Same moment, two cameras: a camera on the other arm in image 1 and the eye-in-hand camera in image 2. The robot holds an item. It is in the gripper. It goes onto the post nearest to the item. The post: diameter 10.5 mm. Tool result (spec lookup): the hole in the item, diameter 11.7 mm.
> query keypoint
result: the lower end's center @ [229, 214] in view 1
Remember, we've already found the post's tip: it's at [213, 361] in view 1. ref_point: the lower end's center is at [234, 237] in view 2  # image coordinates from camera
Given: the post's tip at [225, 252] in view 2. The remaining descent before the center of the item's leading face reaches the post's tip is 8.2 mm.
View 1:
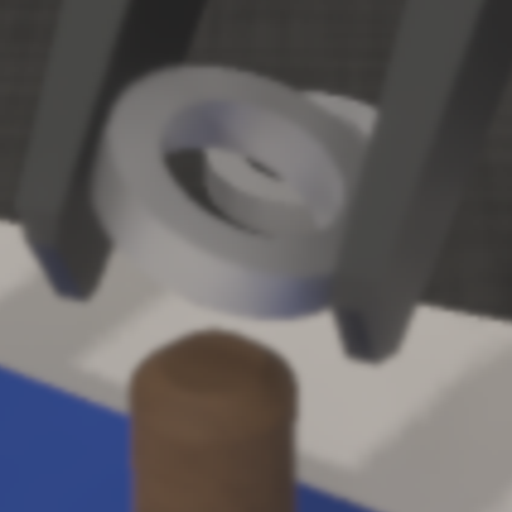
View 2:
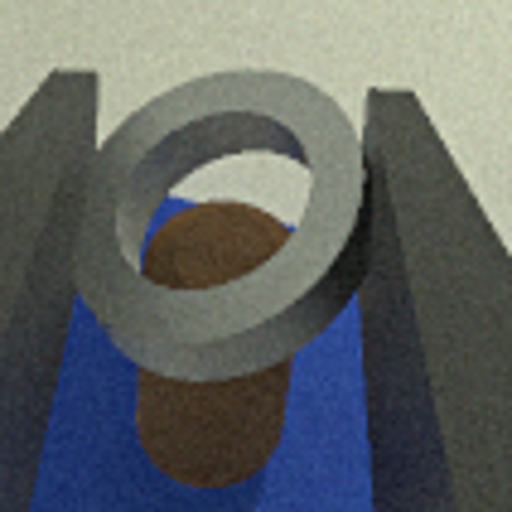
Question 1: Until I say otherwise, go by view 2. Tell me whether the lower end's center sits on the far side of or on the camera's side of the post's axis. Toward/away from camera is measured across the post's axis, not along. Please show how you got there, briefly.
View 2: lower end at [234, 237], post at [225, 252]
View 1: lower end at [229, 214], post at [213, 361]
Let g be the gap along the axis, d the offset away from view 2's camera, and s the offset to the right in view 2
s ≈ 0.4 mm
In view 2 it looks 0.9 mm out along the axis: 0.54 g + 0.84 d = 0.9
In view 1 it looks 8.9 mm out along the axis: 0.77 g - 0.59 d + 0.23 s = 8.9
Solving: g = 8.2 mm, d = -4.2 mm
Answer: camera's side

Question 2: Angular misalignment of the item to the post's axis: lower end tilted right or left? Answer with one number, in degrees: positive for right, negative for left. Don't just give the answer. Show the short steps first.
Lower end at [234, 237]
10 mm back along its center line: [178, 134]
If it were straight, that would be at [245, 131]
The difference has a component of 66.0 px left
At about 18.25 px/mm, that's 66.0 / 18.25 = 3.6 mm
Its top leans asin(3.6 / 10) = 21° that way, so its lower end points right
Answer: +21
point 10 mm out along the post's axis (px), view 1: [211, 230]
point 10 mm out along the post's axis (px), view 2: [235, 156]
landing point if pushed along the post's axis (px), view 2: [227, 314]
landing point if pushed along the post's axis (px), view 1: [230, 319]

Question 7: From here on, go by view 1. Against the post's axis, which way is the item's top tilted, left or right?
right

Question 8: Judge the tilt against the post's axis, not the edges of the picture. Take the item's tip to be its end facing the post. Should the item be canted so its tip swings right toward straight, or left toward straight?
Right

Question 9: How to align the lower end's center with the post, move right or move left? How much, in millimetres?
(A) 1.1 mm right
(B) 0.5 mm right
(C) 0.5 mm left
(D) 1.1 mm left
D
